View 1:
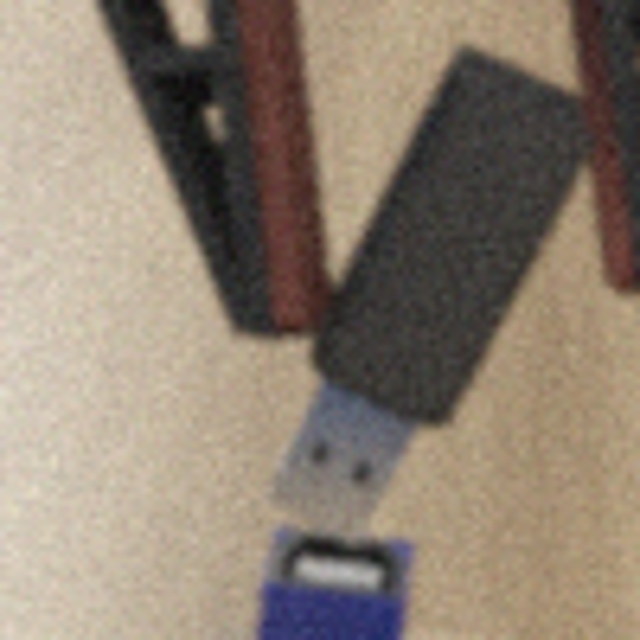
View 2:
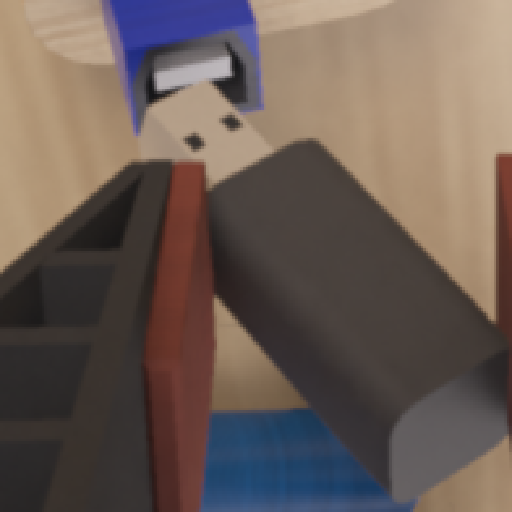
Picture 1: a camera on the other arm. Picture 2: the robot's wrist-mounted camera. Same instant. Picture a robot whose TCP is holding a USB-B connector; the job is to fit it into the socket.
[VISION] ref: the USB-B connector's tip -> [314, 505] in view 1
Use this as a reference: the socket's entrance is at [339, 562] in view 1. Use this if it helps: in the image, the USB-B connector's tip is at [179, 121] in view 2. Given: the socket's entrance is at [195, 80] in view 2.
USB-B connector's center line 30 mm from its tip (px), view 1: [481, 179]
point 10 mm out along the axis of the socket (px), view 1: [350, 446]
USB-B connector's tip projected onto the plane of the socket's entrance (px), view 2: [167, 84]
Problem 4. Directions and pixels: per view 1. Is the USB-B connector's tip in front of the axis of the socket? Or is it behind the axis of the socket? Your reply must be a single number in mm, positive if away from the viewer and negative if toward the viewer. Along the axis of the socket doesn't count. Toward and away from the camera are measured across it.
0.4
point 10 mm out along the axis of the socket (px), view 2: [222, 166]
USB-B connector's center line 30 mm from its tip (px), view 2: [394, 357]
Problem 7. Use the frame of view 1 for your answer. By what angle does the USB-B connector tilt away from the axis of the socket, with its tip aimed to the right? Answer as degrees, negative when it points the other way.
-20
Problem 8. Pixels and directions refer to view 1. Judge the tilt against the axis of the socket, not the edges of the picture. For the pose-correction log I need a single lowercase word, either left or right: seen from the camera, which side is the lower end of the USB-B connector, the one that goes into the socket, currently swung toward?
left
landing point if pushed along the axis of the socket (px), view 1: [310, 556]
